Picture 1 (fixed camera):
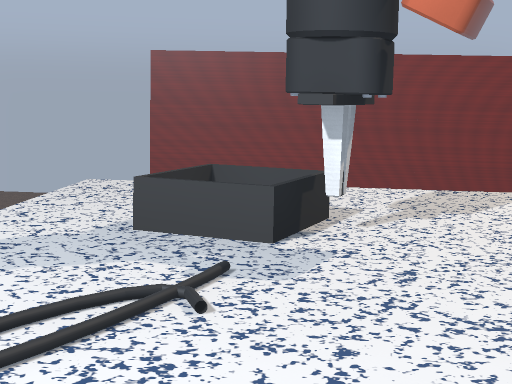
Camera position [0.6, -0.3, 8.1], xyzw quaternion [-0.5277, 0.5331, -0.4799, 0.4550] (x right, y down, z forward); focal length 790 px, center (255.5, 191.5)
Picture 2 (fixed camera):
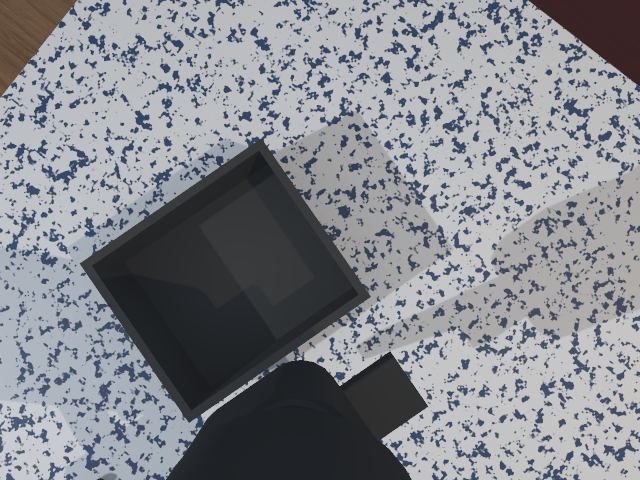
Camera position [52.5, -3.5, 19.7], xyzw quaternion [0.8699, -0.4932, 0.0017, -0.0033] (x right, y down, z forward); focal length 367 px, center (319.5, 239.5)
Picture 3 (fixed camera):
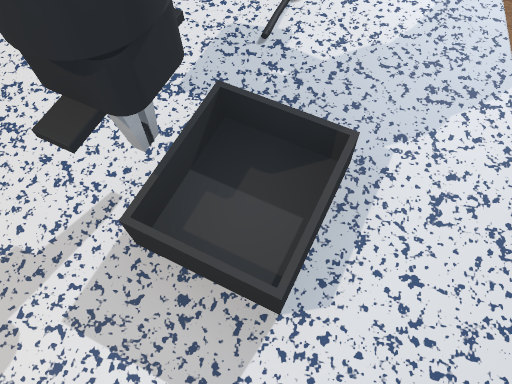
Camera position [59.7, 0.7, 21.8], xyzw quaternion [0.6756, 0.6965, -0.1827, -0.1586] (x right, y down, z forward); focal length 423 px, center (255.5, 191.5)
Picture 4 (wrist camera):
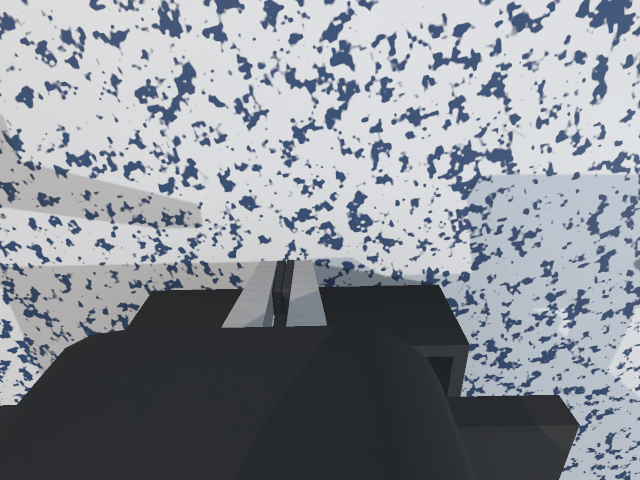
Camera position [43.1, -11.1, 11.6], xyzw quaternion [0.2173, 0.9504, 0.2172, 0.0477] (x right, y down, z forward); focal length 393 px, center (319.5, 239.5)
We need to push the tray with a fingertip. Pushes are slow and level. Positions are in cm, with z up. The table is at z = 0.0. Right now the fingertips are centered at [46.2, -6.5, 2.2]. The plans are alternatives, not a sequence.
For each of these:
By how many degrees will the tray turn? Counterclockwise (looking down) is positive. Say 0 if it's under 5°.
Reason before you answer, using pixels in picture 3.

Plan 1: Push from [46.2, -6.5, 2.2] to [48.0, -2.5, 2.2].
Center of mass: [246, 192]
Path: [146, 141] to [213, 169]
The line of the push goes through the center of mass.
That leaves almost no lever to turn it.
Answer: 0

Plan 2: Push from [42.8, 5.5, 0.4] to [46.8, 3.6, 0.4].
Center of mass: [246, 192]
Path: [350, 114] to [323, 169]
Looking along the push, its line passes 3.1 cm left of the center of mass.
Pushing on the left turns it clockwise.
Answer: -10

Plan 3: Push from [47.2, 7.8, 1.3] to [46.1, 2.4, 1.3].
Center of mass: [246, 192]
Path: [399, 167] to [303, 150]
Looking along the push, its line passes 3.3 cm right of the center of mass.
Pushing on the right turns it counterclockwise.
Answer: 15

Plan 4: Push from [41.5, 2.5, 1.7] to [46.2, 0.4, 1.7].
Center of mass: [246, 192]
Path: [304, 83] to [267, 147]
Looking along the push, its line passes 0.1 cm right of the center of mass.
That leaves almost no lever to turn it.
Answer: 0

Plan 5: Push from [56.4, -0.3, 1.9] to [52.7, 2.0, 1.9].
Center of mass: [246, 192]
Path: [248, 333] to [298, 255]
Looking along the push, its line passes 4.4 cm right of the center of mass.
Pushing on the right turns it counterclockwise.
Answer: 20
